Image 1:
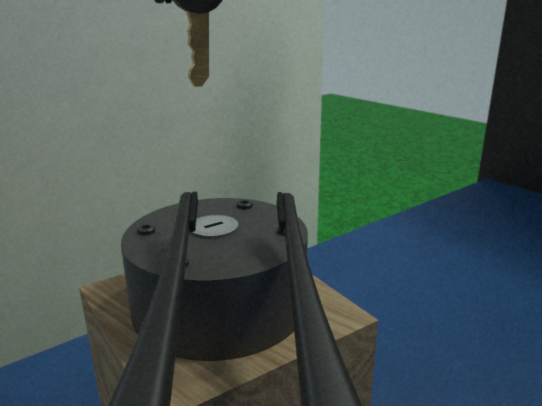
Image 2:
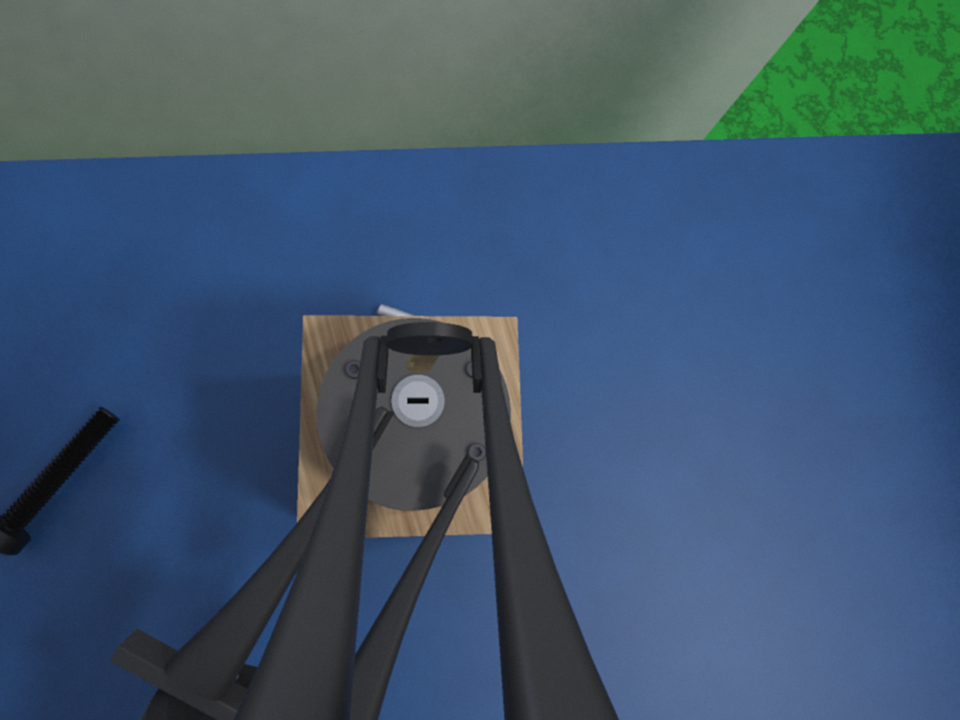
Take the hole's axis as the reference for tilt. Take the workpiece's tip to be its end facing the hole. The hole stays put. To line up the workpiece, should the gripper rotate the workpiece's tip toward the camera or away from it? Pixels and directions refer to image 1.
Rotate the tip 2° away from the camera.

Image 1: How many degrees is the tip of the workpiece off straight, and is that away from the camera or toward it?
2°, toward the camera

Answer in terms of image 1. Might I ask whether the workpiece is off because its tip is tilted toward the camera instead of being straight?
Yes

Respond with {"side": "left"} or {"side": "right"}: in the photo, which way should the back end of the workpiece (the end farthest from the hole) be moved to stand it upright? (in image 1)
{"side": "left"}

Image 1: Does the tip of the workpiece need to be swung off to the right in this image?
Yes.

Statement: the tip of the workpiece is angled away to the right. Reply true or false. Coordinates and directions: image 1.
false

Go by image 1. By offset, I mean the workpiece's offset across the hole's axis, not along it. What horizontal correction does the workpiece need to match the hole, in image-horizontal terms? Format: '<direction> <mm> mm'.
right 2.5 mm

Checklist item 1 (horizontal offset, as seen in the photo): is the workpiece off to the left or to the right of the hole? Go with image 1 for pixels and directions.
Left

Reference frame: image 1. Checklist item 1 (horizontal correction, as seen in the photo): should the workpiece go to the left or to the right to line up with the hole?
Right
